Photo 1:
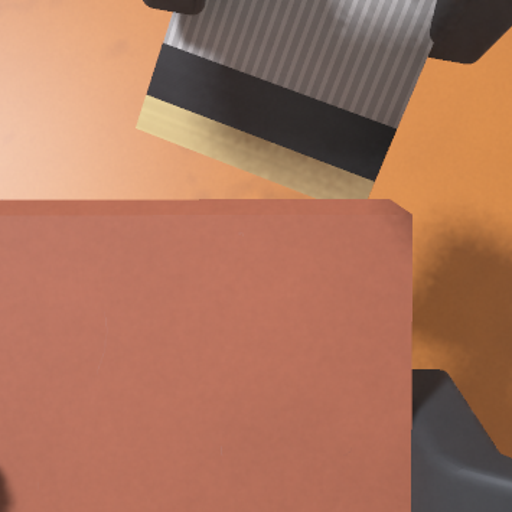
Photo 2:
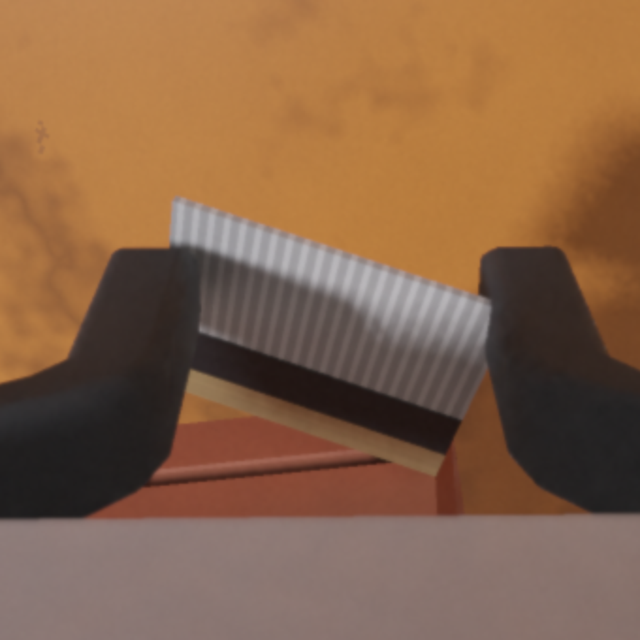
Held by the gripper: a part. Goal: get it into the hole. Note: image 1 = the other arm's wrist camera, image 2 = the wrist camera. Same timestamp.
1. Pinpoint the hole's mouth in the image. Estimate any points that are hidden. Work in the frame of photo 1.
[206, 221]

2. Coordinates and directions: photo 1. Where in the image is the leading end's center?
[246, 170]

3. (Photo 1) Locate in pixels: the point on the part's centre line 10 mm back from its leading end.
[277, 84]

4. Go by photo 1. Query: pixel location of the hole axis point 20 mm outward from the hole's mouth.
[206, 48]

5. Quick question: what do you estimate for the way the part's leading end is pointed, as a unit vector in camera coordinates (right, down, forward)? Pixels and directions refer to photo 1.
[-0.33, 0.89, 0.32]

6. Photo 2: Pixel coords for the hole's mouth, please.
[263, 467]

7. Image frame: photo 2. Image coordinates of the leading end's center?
[297, 424]

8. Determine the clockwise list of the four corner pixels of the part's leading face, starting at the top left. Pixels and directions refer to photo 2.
[163, 374], [436, 466], [433, 476], [158, 382]

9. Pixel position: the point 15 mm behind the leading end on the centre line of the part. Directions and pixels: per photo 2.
[321, 333]

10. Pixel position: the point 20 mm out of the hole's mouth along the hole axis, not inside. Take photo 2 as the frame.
[219, 304]

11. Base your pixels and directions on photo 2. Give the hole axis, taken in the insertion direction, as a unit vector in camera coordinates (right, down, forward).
[0.15, 0.85, 0.50]

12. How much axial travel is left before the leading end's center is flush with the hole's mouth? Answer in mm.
6 mm

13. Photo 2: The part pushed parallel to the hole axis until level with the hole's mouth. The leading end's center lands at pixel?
[307, 468]

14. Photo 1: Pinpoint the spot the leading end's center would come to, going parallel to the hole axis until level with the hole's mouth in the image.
[246, 220]

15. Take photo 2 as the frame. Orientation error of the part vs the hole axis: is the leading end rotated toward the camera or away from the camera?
Away

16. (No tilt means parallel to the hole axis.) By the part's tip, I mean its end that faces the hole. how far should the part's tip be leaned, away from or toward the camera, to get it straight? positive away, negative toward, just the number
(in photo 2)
-22°

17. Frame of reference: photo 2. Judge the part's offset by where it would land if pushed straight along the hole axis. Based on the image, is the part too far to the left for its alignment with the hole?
No

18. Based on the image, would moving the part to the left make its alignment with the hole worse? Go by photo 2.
No

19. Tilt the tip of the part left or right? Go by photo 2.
Right

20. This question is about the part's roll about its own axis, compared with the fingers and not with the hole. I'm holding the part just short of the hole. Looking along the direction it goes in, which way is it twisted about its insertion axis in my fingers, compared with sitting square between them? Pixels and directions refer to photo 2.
Clockwise

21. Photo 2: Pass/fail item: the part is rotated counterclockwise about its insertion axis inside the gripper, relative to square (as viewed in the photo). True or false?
False

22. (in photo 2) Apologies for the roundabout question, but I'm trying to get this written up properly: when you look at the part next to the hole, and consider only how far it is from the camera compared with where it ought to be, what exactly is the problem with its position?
It's too close to the camera

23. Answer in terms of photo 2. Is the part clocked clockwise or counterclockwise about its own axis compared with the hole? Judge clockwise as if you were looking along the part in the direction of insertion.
Clockwise
